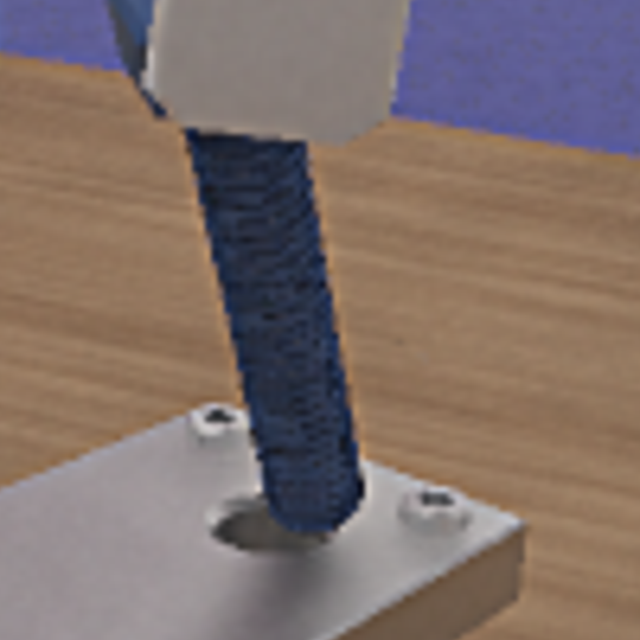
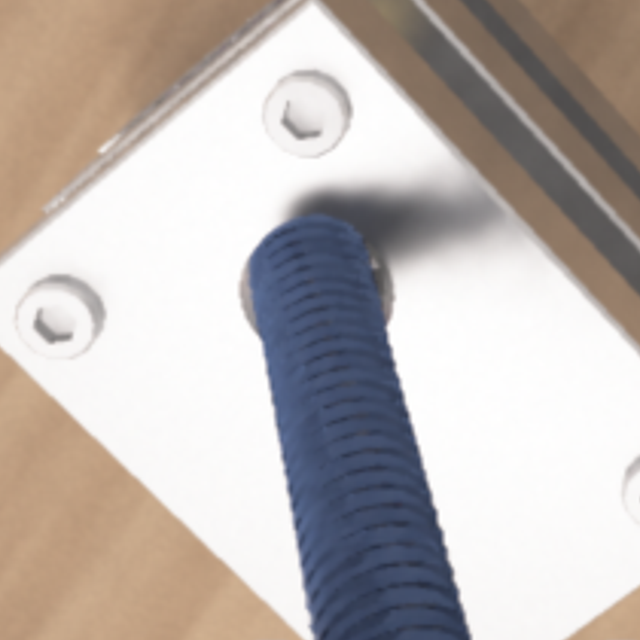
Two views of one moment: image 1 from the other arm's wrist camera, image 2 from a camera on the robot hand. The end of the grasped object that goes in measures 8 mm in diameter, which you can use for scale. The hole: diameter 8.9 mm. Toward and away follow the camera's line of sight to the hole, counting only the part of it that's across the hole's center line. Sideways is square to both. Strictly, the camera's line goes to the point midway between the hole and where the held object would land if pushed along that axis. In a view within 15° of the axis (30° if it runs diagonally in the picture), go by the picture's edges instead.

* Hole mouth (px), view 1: (271, 523)
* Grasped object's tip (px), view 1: (316, 498)
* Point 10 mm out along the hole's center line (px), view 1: (277, 407)
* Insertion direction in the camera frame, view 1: [-0.07, 0.93, 0.37]
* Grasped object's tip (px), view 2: (307, 260)
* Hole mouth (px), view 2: (316, 295)
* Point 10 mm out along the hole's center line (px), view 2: (280, 364)
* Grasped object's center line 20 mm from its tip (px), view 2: (355, 474)
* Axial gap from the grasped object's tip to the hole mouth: 2 mm
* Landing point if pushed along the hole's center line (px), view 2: (314, 247)
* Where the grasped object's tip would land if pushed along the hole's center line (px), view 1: (314, 522)
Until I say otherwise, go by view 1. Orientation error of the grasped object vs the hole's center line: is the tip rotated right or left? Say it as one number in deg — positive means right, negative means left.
+10.2
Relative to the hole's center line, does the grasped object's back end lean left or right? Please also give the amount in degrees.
10.2 degrees left
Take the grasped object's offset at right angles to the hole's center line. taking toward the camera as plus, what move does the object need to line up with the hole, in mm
+1 mm
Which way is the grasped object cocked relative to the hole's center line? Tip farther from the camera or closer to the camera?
Farther
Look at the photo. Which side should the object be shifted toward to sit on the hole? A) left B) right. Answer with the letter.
A
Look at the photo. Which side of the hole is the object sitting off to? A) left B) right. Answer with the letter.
B
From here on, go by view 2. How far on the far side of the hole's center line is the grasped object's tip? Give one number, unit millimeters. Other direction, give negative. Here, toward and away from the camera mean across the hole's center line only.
-3
